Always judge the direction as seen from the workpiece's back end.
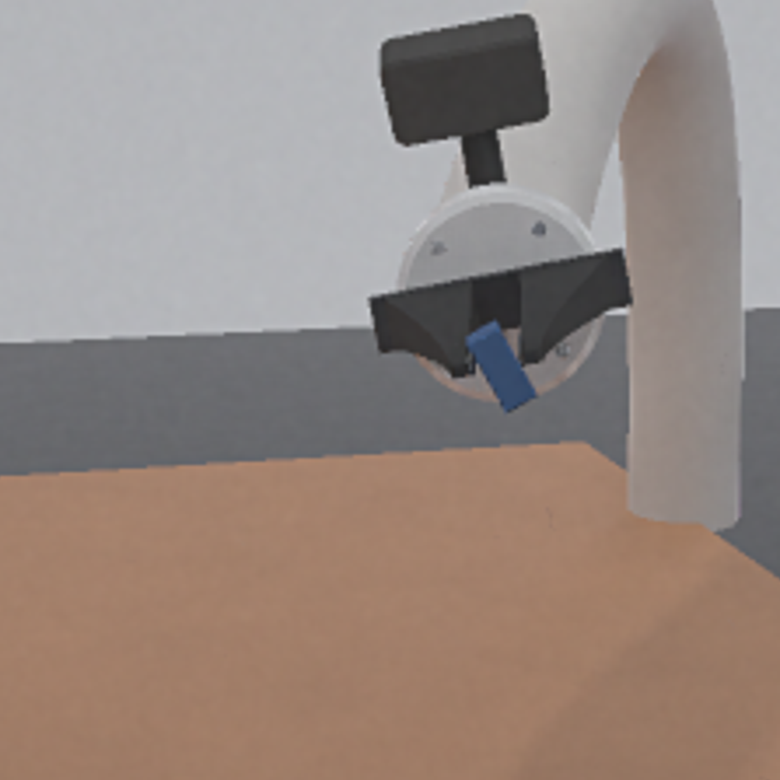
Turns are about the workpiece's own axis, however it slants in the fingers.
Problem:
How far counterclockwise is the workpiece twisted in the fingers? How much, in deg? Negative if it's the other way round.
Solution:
-19.1

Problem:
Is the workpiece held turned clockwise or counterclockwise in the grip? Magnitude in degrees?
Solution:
19.1° clockwise
